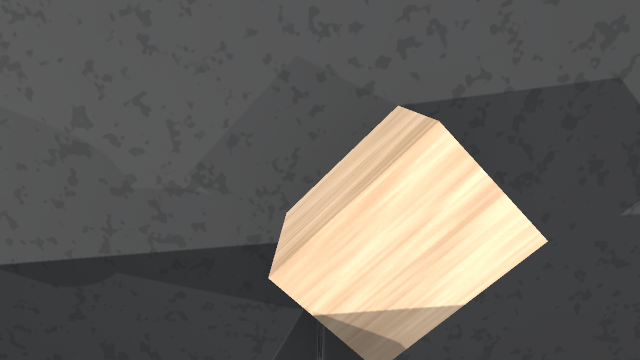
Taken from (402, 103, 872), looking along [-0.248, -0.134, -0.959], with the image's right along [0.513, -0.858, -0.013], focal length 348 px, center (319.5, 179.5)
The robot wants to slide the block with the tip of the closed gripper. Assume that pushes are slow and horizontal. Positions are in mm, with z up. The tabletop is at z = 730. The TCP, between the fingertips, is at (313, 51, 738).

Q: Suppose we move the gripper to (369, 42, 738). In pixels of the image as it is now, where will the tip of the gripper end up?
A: (408, 228)

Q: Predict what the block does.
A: It slides, and turns counterclockwise by about 45° (seen from above).

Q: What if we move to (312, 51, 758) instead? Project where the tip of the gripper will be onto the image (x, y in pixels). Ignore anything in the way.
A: (319, 349)
